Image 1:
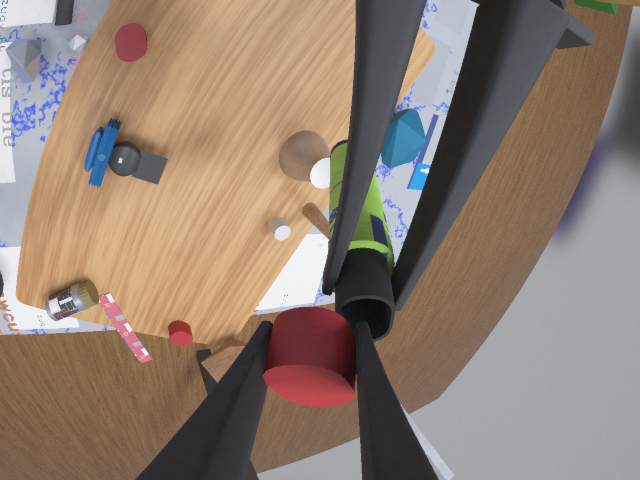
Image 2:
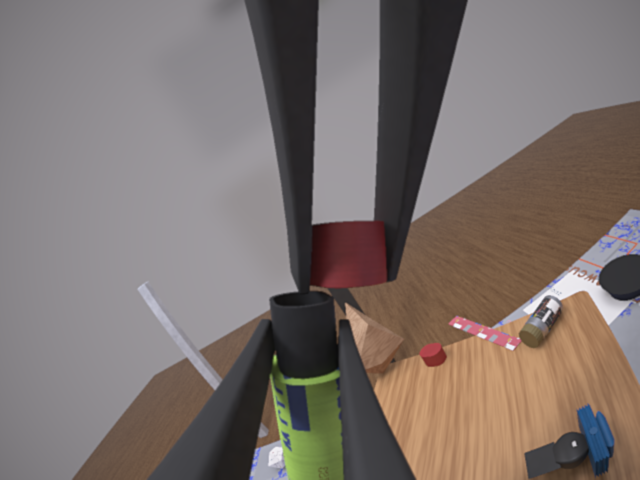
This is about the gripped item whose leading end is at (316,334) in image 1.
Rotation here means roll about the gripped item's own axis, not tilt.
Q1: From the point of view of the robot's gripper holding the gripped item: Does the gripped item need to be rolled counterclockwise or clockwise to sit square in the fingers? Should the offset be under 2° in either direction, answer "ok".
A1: clockwise
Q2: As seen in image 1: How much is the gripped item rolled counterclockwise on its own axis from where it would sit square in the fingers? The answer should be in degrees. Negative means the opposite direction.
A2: 18
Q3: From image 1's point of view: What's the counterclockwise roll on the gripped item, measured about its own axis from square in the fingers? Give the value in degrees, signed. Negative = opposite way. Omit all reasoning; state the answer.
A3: 18
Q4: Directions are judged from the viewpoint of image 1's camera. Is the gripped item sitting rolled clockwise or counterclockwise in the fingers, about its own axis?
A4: counterclockwise
